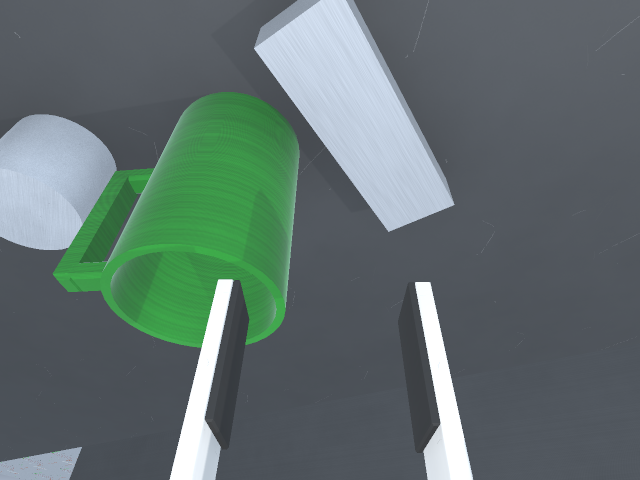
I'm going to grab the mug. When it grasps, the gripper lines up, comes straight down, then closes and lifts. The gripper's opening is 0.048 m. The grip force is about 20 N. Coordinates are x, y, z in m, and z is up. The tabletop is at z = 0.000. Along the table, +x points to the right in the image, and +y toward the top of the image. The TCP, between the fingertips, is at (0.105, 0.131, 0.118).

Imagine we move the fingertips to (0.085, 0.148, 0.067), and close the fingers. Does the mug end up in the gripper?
No.
